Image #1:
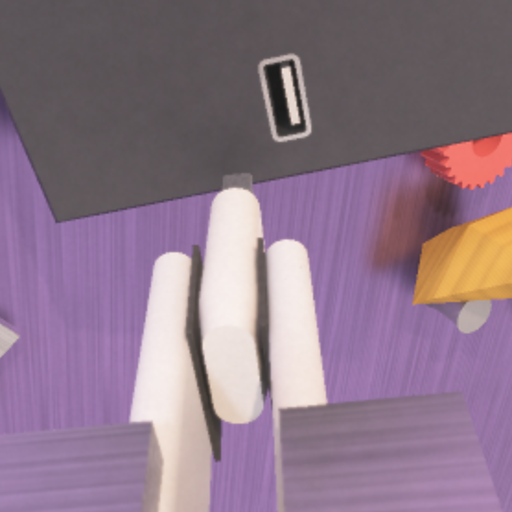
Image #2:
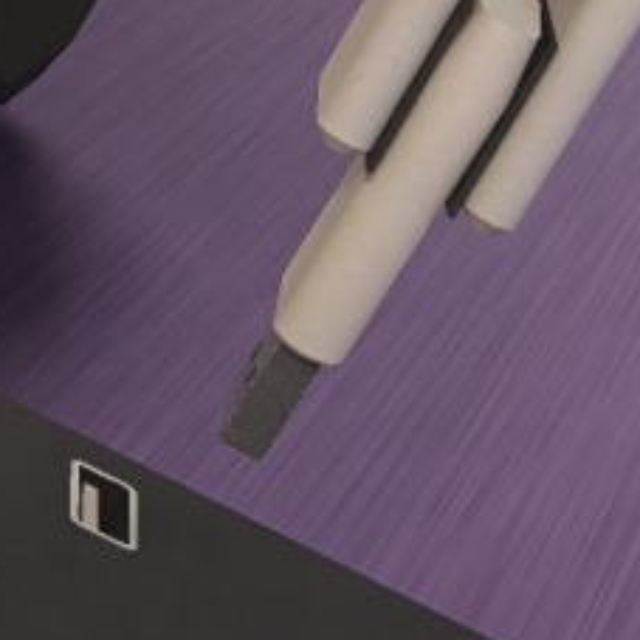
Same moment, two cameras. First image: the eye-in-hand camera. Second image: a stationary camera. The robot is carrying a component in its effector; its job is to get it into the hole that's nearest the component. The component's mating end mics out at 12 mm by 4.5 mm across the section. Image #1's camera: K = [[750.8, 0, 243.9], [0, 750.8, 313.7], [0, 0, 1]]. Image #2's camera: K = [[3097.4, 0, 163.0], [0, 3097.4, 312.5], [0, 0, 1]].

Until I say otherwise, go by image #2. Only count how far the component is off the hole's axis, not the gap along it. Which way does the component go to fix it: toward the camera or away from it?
Toward the camera, 15.3 mm.
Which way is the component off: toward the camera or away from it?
Away from the camera, 15.3 mm.
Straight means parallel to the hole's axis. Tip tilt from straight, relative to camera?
6° away from the camera.
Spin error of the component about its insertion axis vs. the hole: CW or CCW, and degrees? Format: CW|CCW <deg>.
CW 5
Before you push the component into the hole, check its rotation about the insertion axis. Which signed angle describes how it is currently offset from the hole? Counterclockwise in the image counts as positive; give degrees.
-5°
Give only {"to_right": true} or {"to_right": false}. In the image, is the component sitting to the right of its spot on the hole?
{"to_right": true}
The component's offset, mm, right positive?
7.2 mm
